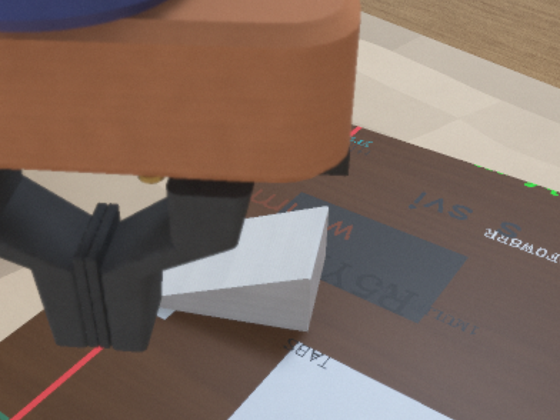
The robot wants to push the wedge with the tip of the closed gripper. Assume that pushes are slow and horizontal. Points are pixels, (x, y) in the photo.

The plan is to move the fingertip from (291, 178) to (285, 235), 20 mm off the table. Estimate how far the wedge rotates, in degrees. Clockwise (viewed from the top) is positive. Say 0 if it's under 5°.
7
